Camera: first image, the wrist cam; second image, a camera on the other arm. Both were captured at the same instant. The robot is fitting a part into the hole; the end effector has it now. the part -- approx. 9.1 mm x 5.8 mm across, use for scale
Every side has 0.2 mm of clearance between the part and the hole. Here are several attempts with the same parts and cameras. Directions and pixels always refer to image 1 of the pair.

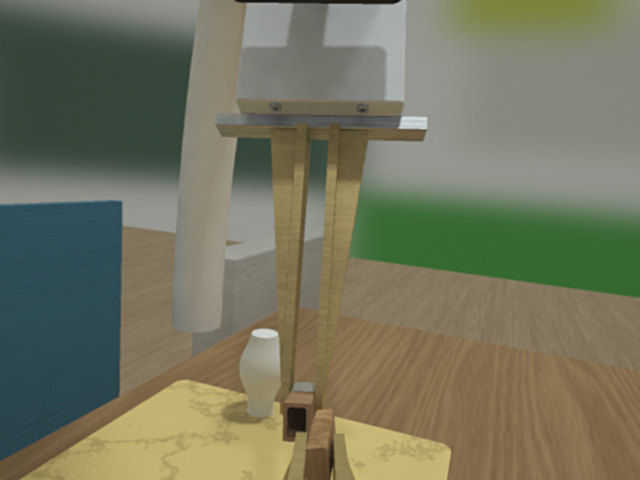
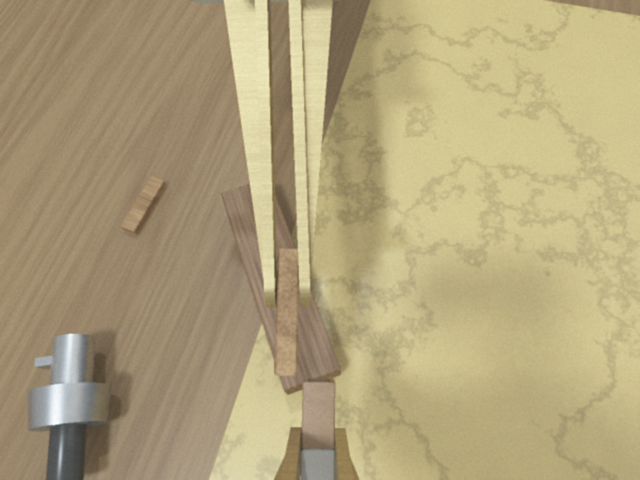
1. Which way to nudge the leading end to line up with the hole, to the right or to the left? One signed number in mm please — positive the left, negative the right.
+8.9
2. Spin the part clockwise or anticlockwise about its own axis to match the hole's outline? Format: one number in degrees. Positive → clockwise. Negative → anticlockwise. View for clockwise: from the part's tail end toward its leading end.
+7
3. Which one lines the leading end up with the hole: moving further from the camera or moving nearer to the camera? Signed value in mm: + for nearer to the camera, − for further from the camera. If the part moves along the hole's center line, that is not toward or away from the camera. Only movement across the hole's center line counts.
-2.9
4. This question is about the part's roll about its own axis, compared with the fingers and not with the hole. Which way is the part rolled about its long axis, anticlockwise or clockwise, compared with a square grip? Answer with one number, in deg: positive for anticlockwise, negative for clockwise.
+7
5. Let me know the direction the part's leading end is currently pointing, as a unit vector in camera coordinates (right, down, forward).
[0.07, 0.08, 0.99]

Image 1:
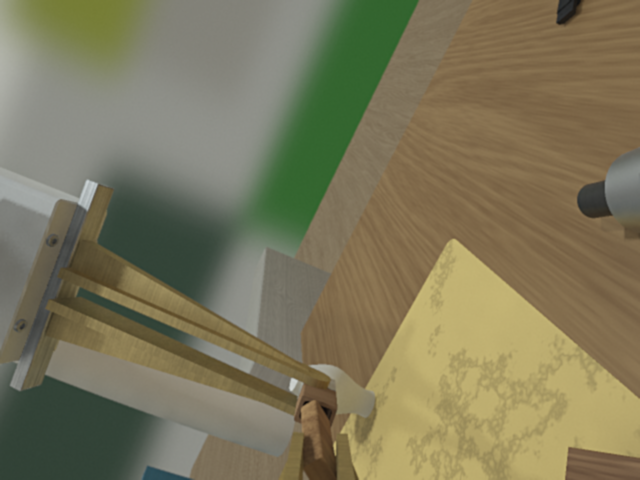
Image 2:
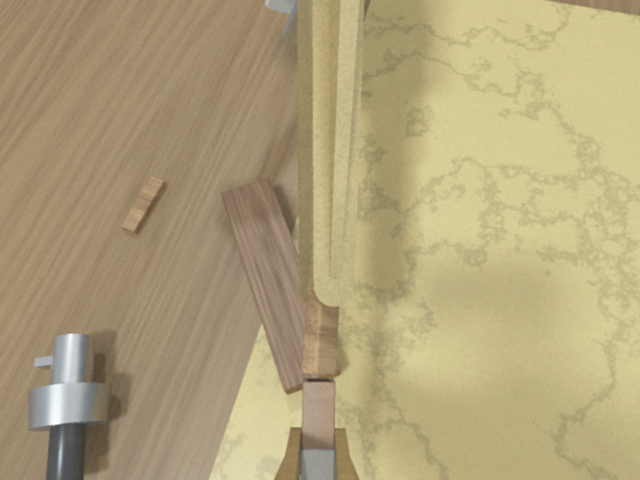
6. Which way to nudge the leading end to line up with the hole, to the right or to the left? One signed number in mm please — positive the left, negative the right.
-0.1
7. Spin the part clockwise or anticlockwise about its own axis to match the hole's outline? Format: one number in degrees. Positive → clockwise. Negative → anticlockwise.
-40
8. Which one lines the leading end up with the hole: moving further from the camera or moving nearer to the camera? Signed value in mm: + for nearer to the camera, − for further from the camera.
-0.2
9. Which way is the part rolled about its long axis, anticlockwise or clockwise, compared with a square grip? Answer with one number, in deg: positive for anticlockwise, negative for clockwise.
+32
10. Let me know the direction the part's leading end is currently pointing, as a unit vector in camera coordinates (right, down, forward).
[-0.06, -0.07, 1.00]

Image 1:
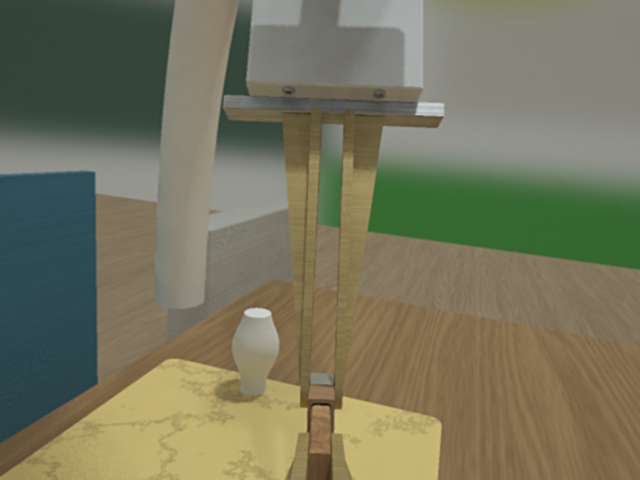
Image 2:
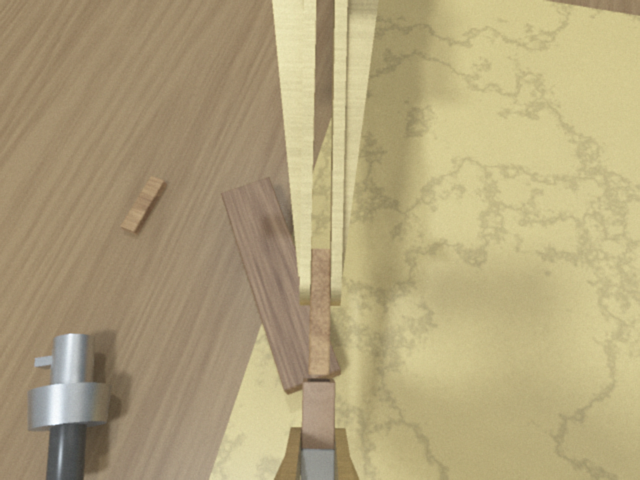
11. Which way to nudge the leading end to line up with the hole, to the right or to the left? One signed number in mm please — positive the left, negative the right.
0.0
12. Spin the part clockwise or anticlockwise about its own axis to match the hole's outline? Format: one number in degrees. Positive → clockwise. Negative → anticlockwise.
0
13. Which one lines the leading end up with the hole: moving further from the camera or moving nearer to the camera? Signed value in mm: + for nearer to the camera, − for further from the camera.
0.0
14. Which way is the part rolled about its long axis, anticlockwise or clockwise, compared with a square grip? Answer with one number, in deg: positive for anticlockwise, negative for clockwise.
0
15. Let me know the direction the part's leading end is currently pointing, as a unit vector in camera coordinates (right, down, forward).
[0.01, 0.01, 1.00]

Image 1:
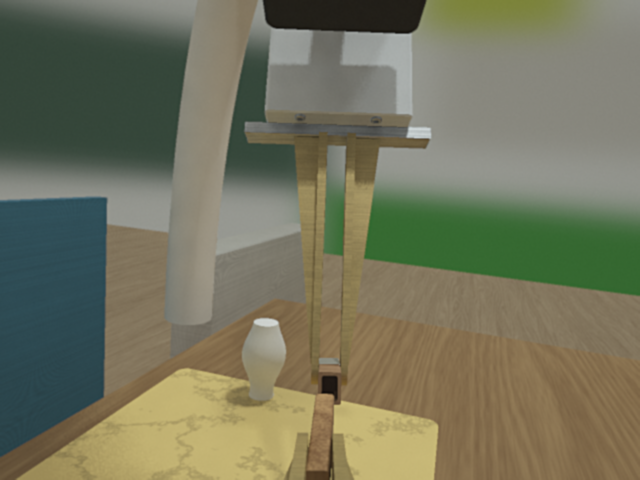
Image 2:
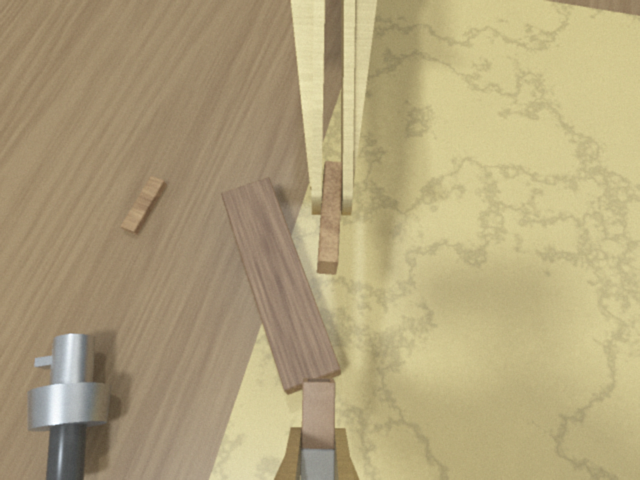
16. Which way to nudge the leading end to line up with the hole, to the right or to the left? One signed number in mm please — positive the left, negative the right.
-1.8
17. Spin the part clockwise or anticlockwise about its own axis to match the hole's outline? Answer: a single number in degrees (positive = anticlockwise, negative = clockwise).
-1
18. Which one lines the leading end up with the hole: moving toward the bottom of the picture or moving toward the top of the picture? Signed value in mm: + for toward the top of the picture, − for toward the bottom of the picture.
-1.5
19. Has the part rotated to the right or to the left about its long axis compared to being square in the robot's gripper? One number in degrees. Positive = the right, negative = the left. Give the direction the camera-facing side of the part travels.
-2
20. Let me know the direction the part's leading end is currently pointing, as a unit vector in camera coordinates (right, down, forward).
[0.06, -0.22, 0.97]

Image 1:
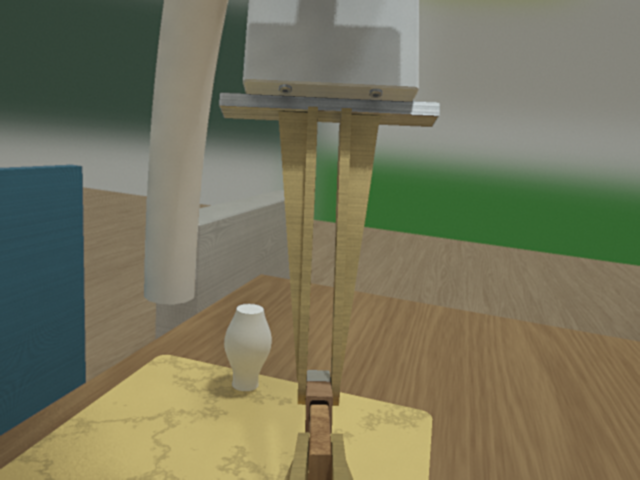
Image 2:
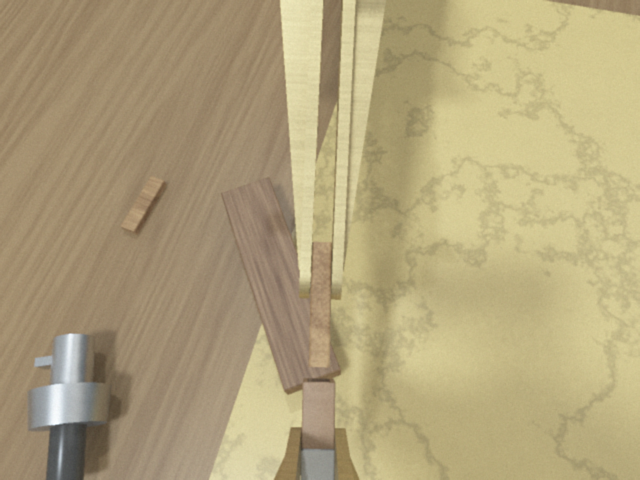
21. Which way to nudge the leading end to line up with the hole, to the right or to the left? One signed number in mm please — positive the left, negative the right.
0.0
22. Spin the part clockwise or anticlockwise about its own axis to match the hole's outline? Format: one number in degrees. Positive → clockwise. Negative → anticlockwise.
0
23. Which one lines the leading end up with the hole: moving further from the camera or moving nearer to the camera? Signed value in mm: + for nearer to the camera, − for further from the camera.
0.0
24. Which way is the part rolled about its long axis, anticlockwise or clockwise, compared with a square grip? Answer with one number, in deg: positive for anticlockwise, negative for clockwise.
0
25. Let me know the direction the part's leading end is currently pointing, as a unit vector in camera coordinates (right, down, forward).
[-0.01, -0.01, 1.00]

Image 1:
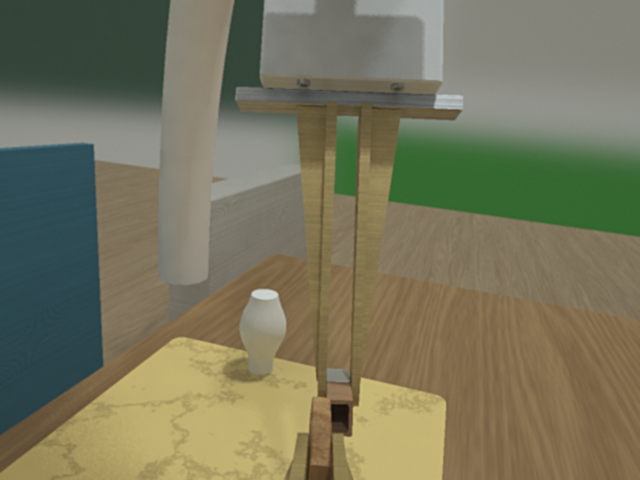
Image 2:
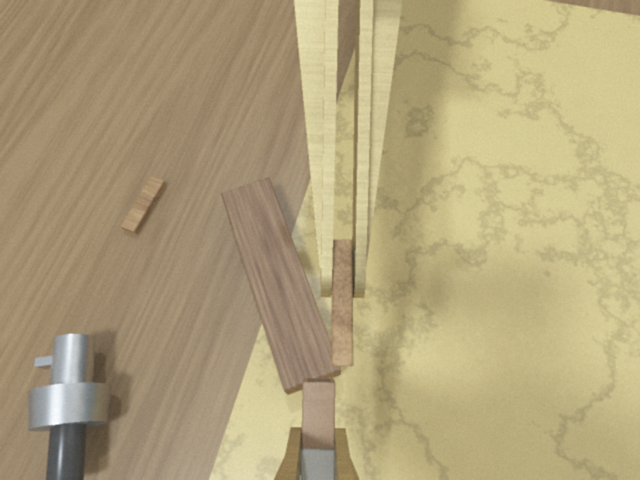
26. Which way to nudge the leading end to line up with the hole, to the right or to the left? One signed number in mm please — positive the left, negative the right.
-6.1
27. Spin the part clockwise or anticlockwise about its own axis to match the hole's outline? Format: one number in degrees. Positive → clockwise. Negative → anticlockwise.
-5
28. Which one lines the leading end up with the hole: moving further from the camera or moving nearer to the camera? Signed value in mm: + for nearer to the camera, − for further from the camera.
-4.5
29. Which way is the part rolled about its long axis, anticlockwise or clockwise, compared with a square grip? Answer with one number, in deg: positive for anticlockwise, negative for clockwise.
-5
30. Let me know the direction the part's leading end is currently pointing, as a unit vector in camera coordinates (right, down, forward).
[0.00, -0.16, 0.99]
